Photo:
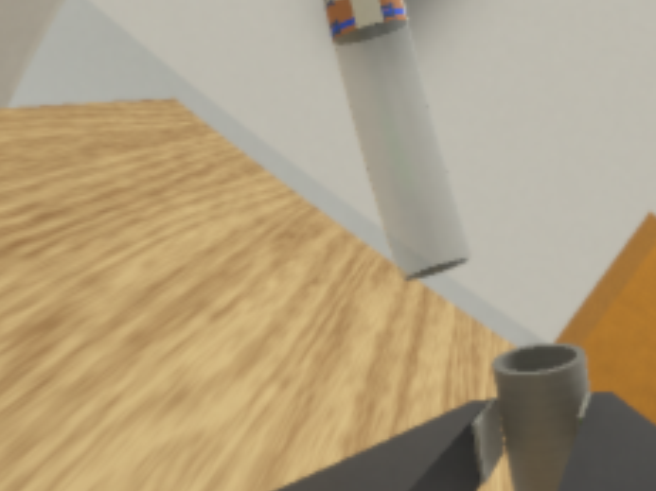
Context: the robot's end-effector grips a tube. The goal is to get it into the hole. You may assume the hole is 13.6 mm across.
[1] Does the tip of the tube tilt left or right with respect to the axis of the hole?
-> Right

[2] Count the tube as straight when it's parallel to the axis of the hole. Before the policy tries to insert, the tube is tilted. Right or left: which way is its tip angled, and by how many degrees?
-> Right, 10 degrees

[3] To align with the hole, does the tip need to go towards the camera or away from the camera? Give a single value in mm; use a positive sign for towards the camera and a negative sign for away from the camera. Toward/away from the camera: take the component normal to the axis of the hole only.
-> -12

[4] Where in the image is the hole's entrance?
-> [538, 358]

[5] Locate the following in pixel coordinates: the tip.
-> [436, 269]

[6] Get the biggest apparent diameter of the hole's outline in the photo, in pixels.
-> 77 px

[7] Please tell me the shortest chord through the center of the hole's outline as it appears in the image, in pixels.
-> 25 px

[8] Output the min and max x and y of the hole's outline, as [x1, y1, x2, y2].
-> [500, 345, 576, 371]

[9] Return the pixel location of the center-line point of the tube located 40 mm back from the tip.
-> [367, 18]

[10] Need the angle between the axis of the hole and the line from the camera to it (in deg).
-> 71°

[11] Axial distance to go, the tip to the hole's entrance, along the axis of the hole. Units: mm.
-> 20 mm

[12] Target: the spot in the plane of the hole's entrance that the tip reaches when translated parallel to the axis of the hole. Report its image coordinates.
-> [455, 393]
